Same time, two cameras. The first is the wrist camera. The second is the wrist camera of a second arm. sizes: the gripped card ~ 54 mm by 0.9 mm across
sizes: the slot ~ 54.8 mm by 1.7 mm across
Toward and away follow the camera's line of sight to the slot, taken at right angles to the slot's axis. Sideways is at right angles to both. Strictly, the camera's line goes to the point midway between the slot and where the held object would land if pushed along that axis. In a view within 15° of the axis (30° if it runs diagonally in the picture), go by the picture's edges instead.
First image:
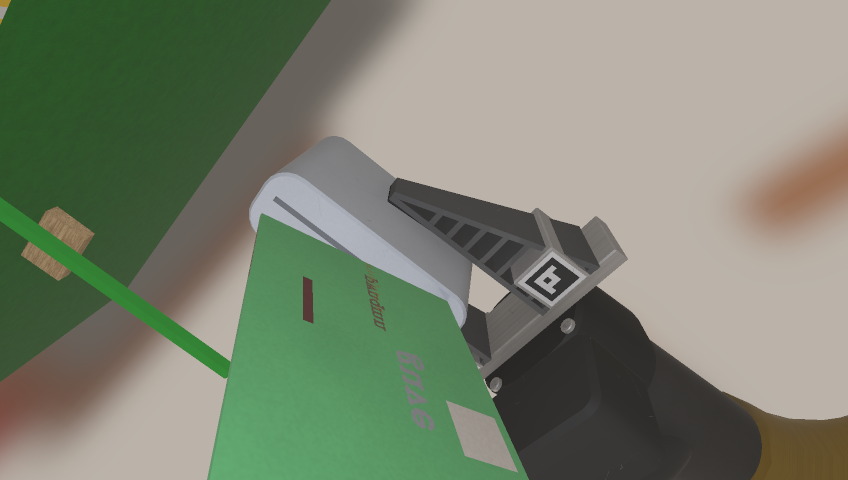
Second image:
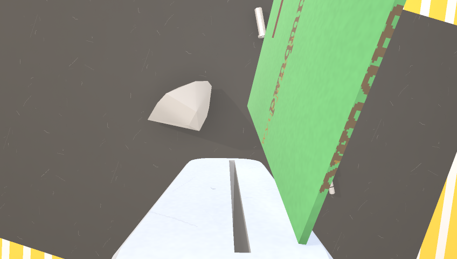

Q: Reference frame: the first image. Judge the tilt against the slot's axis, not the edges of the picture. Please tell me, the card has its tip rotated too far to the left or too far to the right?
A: Too far to the left.
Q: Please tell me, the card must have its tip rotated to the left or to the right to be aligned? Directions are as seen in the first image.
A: To the right.
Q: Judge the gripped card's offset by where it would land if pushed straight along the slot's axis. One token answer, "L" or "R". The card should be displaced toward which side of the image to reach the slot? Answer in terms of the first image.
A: L
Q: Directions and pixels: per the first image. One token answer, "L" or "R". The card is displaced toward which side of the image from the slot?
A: R
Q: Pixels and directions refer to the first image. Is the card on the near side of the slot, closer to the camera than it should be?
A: Yes
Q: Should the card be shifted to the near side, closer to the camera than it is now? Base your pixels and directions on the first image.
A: No
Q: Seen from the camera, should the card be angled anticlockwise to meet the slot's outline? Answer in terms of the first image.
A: No
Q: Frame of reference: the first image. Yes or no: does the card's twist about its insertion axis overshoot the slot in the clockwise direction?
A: No
